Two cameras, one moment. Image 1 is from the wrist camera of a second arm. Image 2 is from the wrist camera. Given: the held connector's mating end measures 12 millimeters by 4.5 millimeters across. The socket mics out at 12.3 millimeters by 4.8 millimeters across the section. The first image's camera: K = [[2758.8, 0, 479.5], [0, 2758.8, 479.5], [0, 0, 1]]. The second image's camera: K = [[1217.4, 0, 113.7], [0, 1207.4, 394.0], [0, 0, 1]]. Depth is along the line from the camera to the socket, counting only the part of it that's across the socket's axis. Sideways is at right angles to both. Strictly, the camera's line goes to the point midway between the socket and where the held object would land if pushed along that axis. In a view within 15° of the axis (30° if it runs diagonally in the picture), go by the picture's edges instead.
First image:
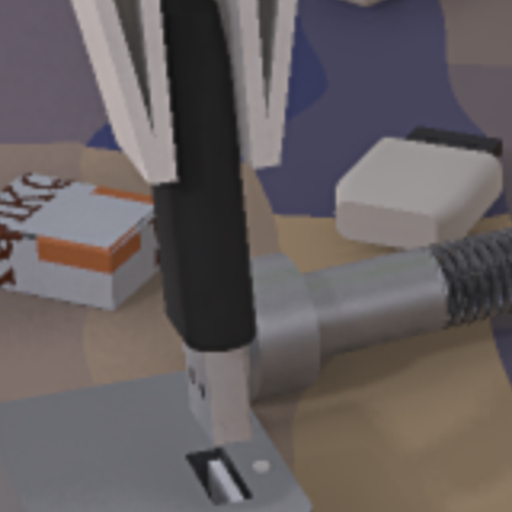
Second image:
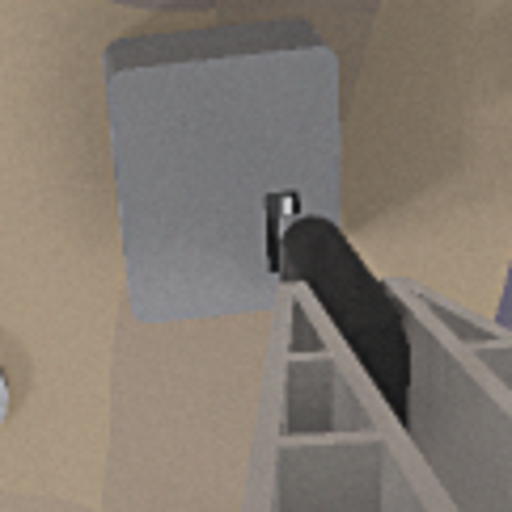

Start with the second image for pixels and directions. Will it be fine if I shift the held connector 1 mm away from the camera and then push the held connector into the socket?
Not yet. That move goes the wrong way. Swing the held connector's rear end 8.1 deg away from the camera, pivoting on its tip. Twist it 2.9 deg counterclockwise, as seen from its rear end. Shift the held connector 1 mm toward the camera. Then push it straight in.
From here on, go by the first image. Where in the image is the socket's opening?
[218, 475]
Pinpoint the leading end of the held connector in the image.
[221, 425]
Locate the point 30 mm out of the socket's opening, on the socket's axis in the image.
[207, 242]
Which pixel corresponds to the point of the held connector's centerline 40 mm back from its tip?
[185, 85]
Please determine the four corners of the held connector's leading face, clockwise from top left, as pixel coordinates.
[190, 411], [228, 404], [253, 440], [214, 447]
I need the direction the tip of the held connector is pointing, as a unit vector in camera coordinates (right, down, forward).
[0.06, 0.91, 0.40]
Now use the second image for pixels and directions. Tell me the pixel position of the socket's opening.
[283, 232]
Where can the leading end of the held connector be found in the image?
[295, 255]
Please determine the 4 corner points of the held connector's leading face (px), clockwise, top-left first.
[278, 214], [312, 212], [311, 296], [279, 298]
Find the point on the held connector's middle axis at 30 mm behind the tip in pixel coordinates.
[336, 328]
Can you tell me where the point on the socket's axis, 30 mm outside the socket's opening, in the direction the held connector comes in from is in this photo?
[326, 329]
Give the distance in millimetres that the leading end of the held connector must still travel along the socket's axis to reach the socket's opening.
7 mm
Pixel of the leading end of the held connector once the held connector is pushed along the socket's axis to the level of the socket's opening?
[286, 236]
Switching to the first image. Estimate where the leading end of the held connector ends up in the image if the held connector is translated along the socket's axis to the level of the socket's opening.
[223, 477]
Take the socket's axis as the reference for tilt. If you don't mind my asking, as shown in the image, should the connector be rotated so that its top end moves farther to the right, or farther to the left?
Its top end should move 3.2° farther to the right.
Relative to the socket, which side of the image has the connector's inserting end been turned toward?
Right
